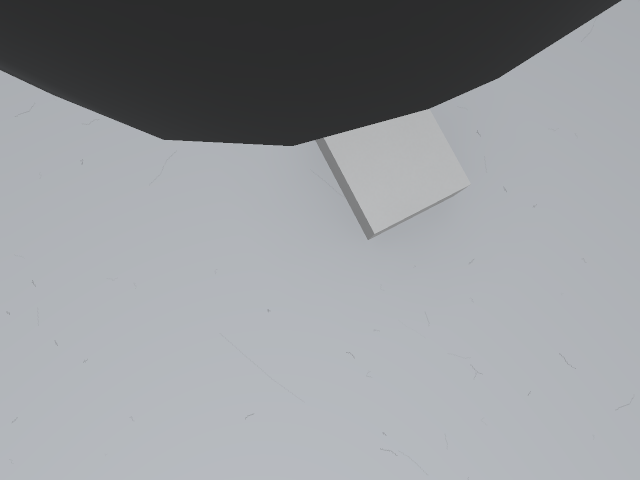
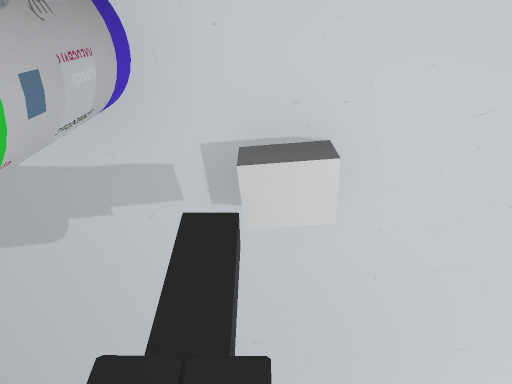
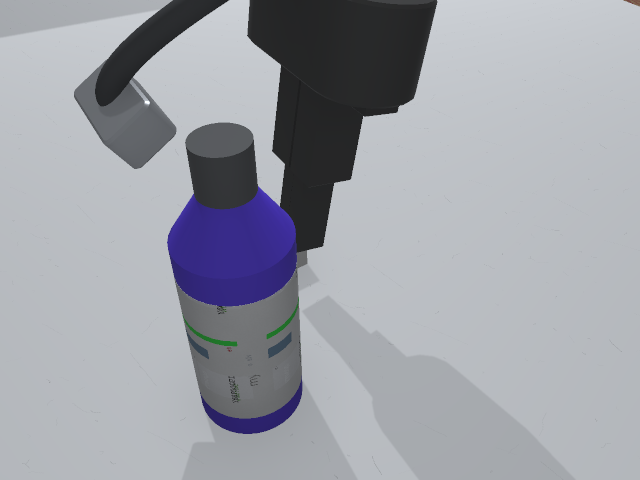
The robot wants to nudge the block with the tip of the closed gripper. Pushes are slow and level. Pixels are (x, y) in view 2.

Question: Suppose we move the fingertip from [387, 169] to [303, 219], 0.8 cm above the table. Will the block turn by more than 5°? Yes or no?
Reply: Yes
